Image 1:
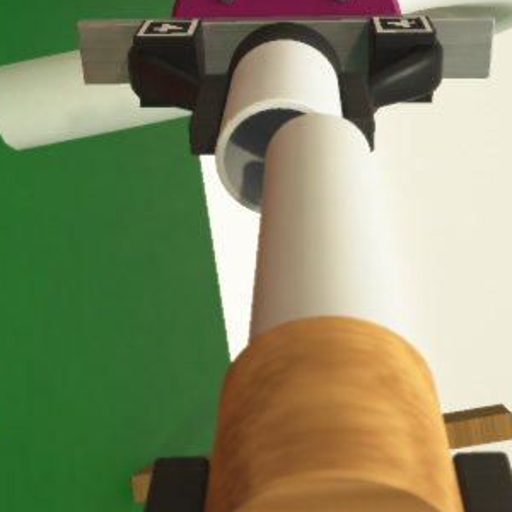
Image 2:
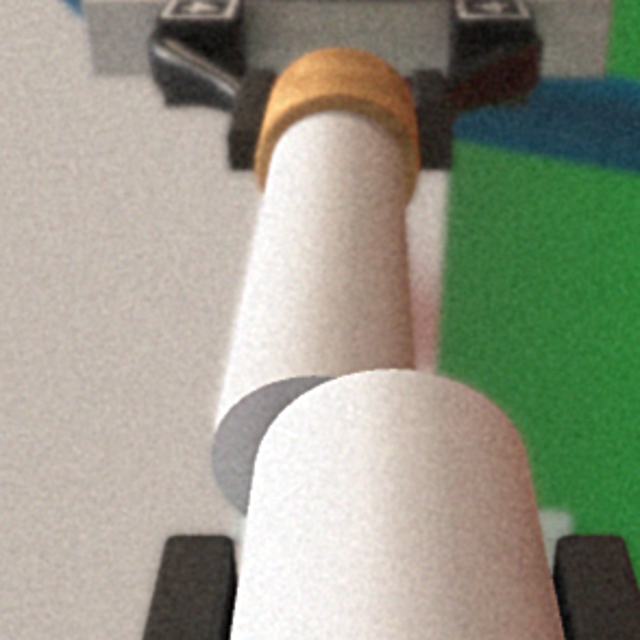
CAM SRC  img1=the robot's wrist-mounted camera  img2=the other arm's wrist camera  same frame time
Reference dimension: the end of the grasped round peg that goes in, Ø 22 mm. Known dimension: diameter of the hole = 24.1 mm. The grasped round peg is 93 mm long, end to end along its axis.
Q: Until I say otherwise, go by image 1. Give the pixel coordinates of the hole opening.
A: [281, 160]
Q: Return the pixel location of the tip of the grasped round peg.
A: [318, 161]
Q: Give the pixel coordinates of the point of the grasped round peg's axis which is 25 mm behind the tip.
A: [320, 223]
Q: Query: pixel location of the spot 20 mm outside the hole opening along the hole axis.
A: [278, 207]
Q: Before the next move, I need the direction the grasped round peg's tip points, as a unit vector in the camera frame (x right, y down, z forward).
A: [-0.01, -0.42, 0.91]
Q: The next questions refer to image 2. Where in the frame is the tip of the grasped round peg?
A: [316, 461]
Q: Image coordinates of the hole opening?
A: [392, 476]
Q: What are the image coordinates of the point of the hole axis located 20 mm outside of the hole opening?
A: [388, 356]
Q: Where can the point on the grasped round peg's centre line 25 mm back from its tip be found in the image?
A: [326, 322]
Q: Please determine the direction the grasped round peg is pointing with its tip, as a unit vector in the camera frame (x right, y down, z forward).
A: [0.00, 0.42, -0.91]
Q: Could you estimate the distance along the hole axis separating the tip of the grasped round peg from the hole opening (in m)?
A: 0.0016
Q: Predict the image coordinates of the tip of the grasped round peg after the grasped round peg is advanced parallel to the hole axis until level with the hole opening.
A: [315, 472]
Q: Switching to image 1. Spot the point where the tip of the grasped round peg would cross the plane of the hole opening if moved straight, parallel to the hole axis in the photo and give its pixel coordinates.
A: [318, 158]
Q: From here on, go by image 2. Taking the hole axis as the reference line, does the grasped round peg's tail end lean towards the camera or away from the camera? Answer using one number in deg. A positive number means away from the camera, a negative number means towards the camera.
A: 1
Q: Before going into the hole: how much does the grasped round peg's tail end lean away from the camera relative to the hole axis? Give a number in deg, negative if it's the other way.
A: 1
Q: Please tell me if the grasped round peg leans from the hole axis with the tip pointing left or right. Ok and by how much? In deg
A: 0°
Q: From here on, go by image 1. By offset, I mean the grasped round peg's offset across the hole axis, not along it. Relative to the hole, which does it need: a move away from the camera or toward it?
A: away
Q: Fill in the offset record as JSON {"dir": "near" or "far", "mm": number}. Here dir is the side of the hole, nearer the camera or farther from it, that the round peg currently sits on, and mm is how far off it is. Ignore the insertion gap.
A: {"dir": "near", "mm": 0.6}
